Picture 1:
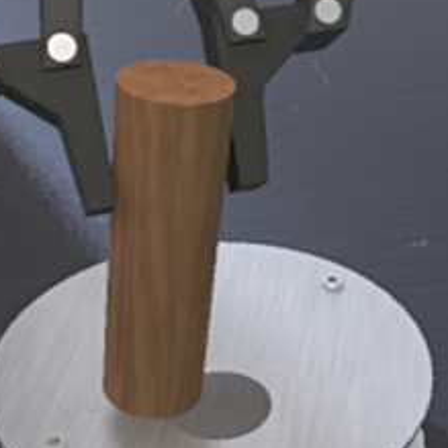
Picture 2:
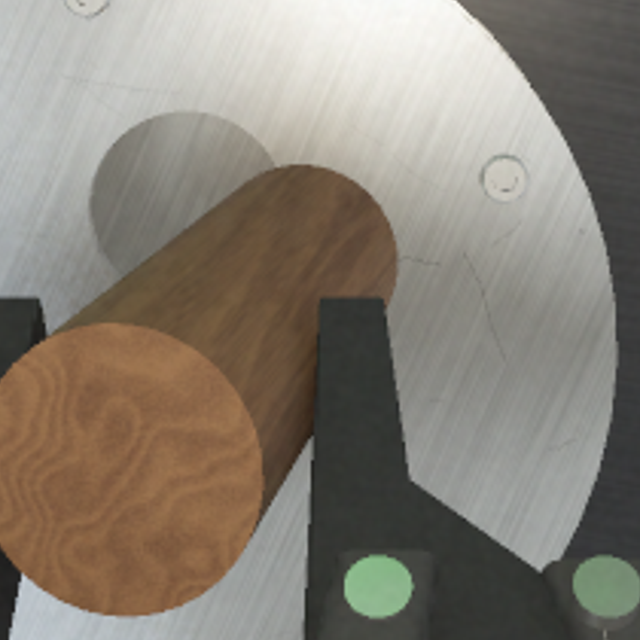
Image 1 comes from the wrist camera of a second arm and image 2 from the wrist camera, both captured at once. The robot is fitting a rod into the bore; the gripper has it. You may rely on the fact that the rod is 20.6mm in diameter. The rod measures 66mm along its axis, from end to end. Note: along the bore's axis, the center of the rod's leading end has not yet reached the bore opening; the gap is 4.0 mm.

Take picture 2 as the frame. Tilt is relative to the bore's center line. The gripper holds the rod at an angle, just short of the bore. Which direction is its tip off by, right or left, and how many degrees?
Right, 8 degrees

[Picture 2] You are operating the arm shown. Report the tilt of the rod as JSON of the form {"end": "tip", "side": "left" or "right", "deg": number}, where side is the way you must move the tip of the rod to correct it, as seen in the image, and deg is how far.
{"end": "tip", "side": "left", "deg": 8}

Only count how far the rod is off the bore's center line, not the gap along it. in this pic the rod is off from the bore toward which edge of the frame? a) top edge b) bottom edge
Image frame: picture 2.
b

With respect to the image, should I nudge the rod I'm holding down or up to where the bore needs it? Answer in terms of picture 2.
up

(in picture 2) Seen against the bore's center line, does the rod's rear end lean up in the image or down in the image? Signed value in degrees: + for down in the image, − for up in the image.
0

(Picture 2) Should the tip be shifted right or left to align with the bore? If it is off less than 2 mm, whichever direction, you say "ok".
left

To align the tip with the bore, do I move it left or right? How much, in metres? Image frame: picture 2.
left, 0.013 m
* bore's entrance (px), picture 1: (219, 404)
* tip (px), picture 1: (152, 386)
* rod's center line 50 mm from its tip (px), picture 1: (169, 167)
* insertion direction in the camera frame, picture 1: [0.06, 0.82, 0.57]
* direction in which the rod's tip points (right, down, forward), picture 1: [-0.07, 0.84, 0.54]
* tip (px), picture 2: (302, 260)
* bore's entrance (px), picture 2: (187, 209)
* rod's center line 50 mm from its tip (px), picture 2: (179, 400)
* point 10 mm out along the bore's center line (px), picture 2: (175, 227)
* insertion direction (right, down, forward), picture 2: [0.00, -0.04, 1.00]
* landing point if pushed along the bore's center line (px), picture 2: (304, 252)
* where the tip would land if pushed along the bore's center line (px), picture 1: (153, 401)

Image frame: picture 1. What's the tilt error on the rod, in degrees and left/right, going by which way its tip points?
8° left

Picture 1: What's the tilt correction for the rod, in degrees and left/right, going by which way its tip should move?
8° right
